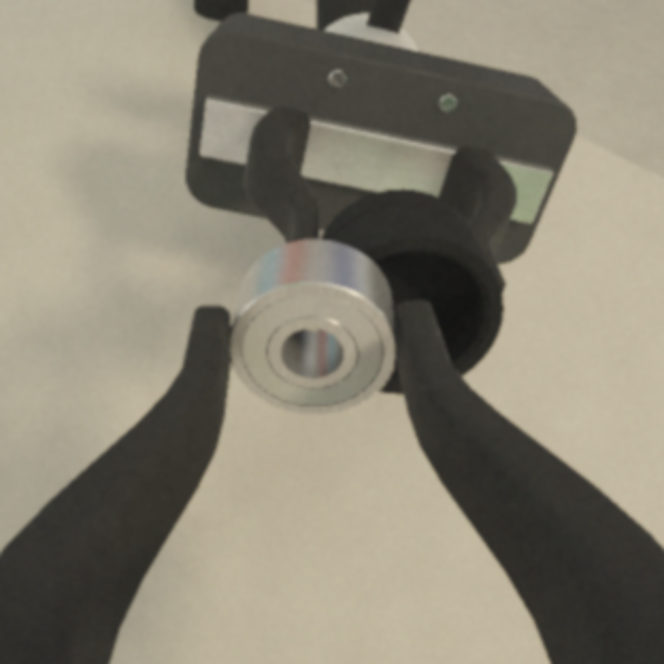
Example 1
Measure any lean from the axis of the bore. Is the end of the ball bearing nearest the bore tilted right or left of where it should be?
right
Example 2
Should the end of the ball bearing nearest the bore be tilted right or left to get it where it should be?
left
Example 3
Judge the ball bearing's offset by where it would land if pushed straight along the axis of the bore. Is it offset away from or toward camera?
Toward
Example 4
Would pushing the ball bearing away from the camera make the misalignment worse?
No
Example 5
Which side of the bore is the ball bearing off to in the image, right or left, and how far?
Left, 16.8 mm
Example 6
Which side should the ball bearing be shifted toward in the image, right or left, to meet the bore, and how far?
Right, 16.8 mm
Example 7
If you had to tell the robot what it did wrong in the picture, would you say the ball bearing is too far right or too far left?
I'd say it's too far left.
